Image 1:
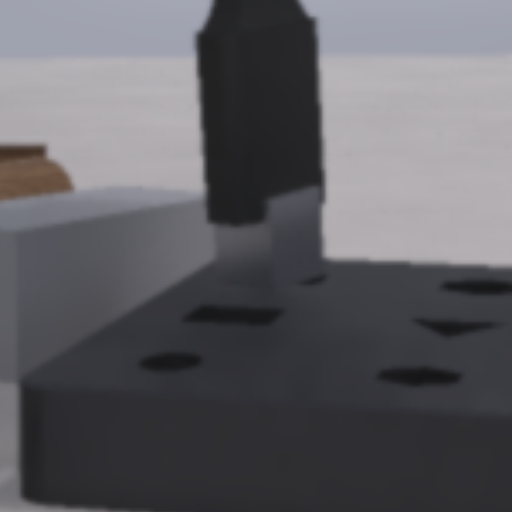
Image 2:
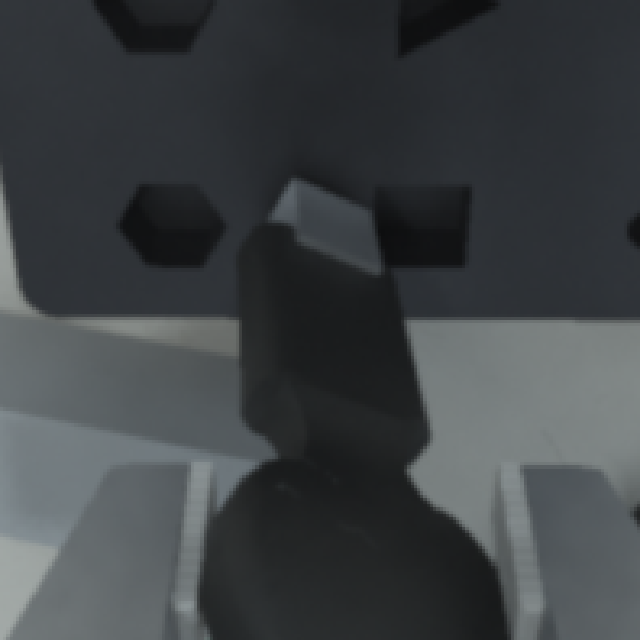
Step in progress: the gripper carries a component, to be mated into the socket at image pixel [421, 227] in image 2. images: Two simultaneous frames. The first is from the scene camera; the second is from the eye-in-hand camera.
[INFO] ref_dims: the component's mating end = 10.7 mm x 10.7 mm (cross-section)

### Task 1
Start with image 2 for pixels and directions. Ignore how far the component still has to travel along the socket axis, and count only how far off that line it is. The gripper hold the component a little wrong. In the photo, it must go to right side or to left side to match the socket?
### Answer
Right side
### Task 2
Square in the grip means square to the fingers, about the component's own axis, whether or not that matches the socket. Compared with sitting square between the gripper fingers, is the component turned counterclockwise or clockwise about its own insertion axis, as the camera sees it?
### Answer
Clockwise
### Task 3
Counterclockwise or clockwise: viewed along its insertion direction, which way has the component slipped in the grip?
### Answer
It has slipped clockwise in the grip.
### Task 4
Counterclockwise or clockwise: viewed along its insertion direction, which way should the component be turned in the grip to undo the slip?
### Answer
It should be turned counterclockwise in the grip.
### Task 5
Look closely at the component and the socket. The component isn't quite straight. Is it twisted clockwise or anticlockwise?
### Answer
clockwise
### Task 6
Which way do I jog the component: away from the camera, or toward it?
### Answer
away
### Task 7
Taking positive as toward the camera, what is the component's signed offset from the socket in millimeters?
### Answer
+2.8 mm
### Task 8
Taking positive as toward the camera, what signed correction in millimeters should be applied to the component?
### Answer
-2.8 mm
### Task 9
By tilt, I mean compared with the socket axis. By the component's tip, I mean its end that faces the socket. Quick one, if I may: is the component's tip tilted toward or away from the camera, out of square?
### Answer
Toward
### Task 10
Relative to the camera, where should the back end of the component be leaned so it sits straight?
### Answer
Toward the camera
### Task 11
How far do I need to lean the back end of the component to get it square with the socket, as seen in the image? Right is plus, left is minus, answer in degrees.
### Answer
-5°
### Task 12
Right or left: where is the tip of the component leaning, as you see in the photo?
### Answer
left
